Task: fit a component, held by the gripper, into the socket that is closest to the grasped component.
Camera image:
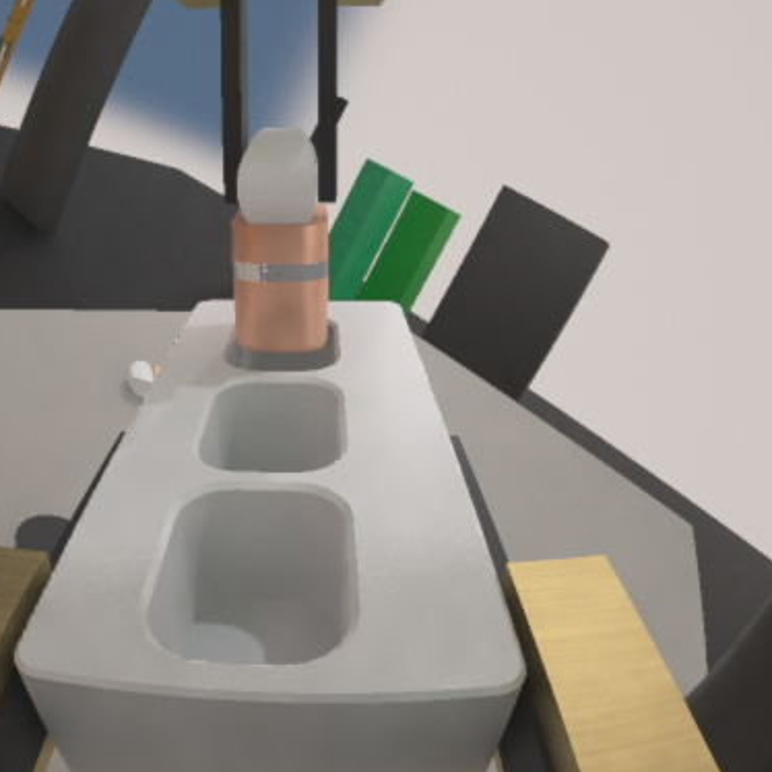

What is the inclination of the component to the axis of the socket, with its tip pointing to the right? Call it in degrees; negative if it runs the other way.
0.0
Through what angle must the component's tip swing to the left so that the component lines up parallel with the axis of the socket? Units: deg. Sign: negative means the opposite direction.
0.0
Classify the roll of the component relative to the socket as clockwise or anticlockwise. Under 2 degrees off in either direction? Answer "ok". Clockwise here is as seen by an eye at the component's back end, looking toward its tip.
ok
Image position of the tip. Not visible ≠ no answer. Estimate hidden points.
(283, 329)
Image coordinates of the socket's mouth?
(283, 340)
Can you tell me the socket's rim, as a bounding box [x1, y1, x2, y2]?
[227, 316, 336, 369]
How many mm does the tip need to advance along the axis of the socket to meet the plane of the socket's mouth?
2.8 mm
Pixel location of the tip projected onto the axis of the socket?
(283, 329)
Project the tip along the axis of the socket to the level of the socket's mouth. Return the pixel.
(283, 340)
